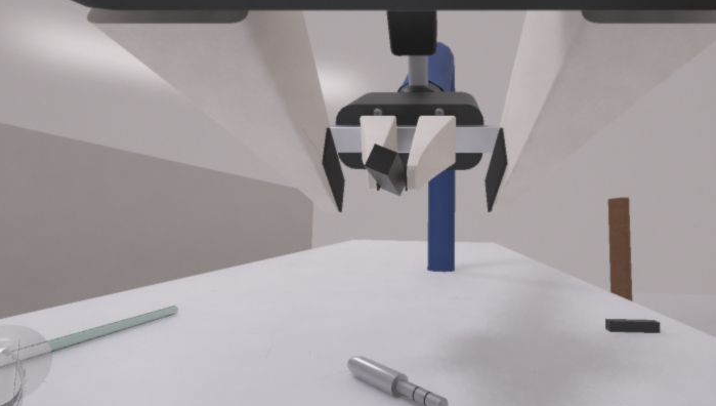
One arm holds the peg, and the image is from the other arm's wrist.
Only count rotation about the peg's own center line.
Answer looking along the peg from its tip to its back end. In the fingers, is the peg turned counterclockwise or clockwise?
clockwise

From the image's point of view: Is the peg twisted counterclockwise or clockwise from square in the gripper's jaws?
clockwise
